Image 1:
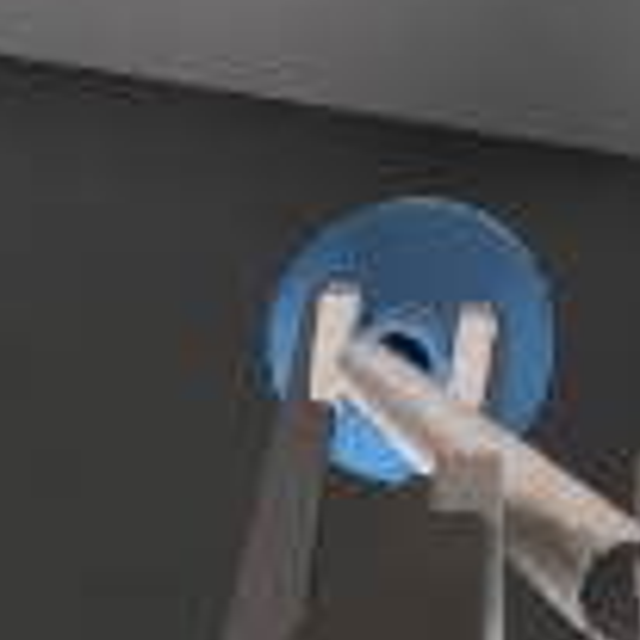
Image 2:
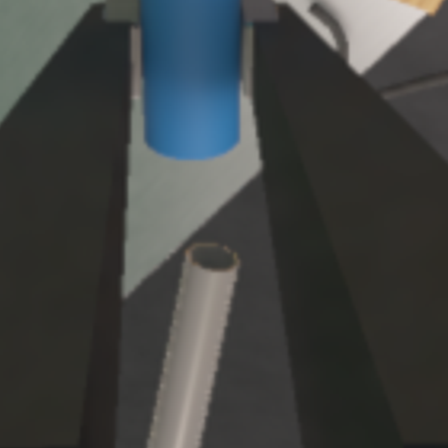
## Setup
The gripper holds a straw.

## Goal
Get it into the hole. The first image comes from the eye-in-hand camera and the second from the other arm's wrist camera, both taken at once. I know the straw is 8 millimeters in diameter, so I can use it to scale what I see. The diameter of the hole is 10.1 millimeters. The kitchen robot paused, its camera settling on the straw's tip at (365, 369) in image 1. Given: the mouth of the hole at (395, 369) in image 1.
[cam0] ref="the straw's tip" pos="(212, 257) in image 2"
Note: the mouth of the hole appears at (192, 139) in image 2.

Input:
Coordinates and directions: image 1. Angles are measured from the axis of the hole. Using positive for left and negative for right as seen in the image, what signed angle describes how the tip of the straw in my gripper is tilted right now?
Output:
10.5°
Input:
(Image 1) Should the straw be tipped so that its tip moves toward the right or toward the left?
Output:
Its tip should move toward the right.
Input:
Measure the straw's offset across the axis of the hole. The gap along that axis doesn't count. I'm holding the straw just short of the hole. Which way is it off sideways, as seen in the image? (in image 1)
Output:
Left.
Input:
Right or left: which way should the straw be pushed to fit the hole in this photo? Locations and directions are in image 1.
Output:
It should be pushed to the right.
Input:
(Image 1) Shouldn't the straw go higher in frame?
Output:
No
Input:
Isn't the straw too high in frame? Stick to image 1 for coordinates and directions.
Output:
Yes
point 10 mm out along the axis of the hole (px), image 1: (391, 376)
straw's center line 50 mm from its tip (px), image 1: (421, 416)
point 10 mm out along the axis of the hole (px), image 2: (192, 200)
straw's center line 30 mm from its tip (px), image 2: (179, 417)
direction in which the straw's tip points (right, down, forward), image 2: [0.17, -0.93, -0.32]
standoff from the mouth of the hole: 21 mm
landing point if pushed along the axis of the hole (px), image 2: (211, 134)
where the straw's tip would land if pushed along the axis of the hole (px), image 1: (375, 355)
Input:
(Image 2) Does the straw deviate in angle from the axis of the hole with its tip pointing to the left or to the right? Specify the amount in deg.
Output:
right, 10.5°
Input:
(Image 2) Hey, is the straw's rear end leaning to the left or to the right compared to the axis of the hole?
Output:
left
